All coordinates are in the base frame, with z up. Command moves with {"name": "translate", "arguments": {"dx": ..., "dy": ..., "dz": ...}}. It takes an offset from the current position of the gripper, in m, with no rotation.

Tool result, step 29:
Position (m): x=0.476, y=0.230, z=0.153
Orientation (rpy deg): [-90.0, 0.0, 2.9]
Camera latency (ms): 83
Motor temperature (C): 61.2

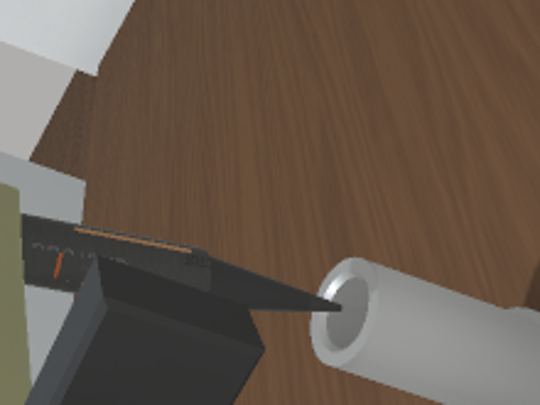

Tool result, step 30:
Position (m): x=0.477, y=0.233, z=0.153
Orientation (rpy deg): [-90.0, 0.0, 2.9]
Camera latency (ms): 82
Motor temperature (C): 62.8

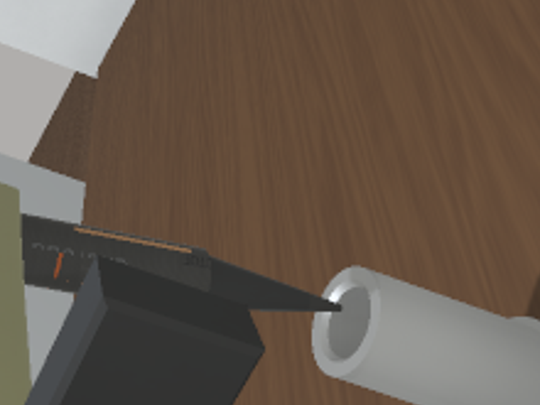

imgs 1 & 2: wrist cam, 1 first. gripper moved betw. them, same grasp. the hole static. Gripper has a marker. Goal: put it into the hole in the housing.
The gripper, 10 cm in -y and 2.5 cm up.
{"name": "translate", "arguments": {"dx": 0.000, "dy": -0.100, "dz": 0.025}}
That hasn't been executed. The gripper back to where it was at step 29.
{"name": "translate", "arguments": {"dx": -0.001, "dy": -0.003, "dz": 0.000}}
